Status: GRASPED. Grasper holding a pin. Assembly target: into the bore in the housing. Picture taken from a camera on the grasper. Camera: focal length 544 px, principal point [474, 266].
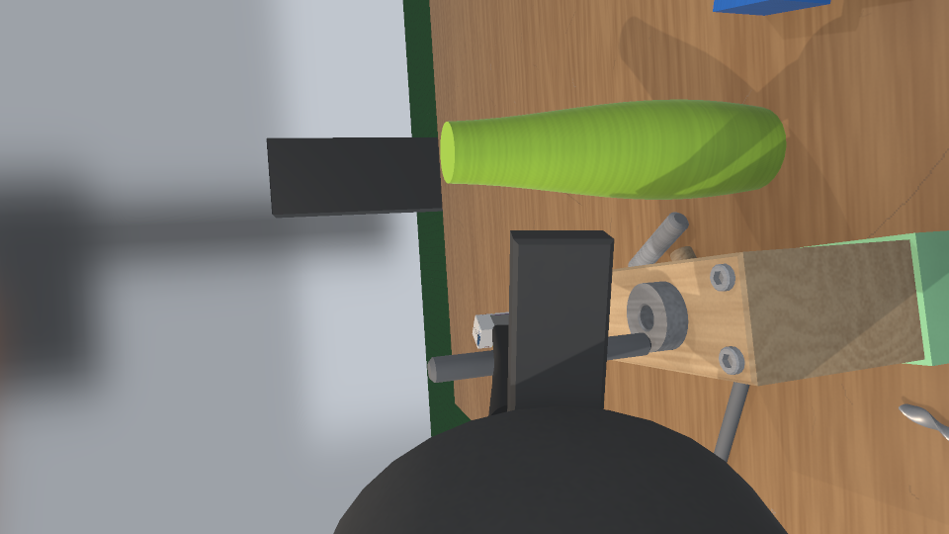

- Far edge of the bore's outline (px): [638, 318]
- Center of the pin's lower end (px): [646, 343]
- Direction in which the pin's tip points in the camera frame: [0.96, -0.07, 0.28]
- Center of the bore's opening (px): [645, 317]
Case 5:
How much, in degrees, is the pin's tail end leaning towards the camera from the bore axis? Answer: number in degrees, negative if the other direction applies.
0
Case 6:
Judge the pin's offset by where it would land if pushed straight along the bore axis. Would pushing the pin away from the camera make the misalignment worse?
No
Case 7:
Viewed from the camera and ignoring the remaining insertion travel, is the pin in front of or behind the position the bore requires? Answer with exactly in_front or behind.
in_front
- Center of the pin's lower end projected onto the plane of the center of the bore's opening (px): [652, 342]
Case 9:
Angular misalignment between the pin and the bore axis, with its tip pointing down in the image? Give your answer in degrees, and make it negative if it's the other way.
0
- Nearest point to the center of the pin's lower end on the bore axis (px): [640, 318]
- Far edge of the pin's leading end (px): [642, 343]
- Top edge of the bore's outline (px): [643, 305]
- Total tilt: 0 deg
